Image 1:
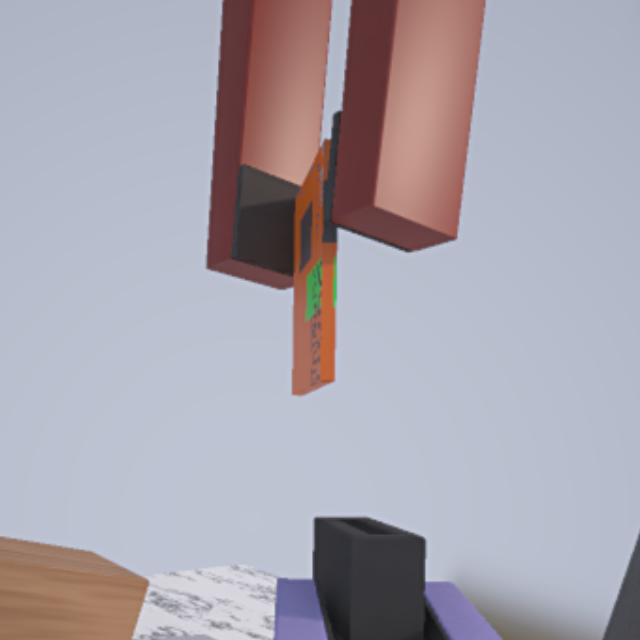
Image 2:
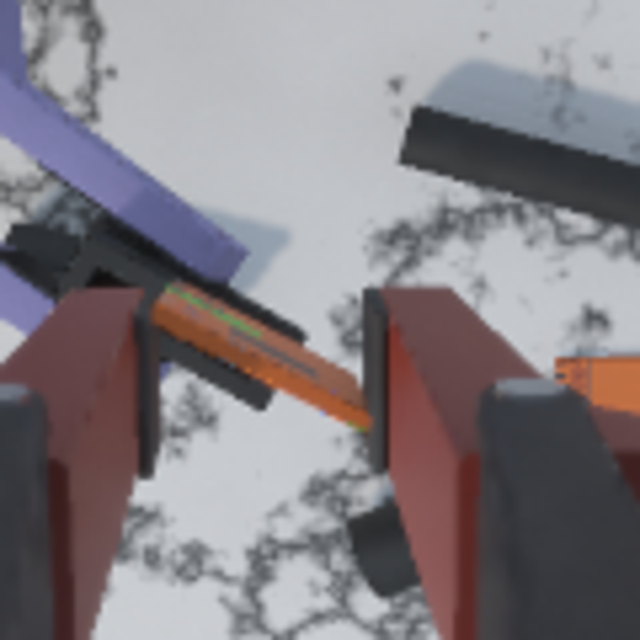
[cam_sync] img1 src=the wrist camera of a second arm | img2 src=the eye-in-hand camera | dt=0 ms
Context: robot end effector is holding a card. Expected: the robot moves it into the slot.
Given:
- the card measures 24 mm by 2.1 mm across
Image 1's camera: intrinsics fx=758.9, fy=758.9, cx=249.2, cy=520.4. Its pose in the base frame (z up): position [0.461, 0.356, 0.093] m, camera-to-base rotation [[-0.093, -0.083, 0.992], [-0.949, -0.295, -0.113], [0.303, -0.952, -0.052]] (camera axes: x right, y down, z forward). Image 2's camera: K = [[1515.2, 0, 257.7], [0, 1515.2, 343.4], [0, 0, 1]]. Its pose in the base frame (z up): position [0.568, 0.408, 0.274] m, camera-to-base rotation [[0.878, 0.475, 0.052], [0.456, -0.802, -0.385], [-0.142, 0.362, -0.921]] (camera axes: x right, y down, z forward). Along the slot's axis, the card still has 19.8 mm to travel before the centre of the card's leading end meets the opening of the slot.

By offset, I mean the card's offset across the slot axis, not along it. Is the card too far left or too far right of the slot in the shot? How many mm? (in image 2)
Right, 11.3 mm
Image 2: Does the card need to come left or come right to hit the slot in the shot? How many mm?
Left, 11.3 mm
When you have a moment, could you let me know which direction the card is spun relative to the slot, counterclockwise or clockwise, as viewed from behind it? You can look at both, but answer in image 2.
Counterclockwise
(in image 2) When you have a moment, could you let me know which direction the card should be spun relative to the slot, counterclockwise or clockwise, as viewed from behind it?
Clockwise
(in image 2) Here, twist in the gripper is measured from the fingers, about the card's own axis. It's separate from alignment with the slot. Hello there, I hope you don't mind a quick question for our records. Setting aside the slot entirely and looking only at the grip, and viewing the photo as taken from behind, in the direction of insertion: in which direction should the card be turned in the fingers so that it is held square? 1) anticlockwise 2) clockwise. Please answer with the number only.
1
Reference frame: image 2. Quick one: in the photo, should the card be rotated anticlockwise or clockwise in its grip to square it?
It should be rotated anticlockwise in its grip.
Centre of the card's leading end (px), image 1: [311, 389]
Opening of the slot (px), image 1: [362, 525]
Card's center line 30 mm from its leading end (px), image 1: [314, 185]
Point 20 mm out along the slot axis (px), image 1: [365, 383]
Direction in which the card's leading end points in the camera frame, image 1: [-0.01, 1.00, 0.08]
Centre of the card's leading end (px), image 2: [261, 334]
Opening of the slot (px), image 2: [175, 324]
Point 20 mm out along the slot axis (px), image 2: [165, 340]
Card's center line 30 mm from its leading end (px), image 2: [261, 366]
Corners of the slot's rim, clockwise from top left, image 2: [97, 265], [264, 361], [252, 382], [85, 286]
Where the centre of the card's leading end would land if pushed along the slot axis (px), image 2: [261, 318]
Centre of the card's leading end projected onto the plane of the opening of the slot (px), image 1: [308, 519]
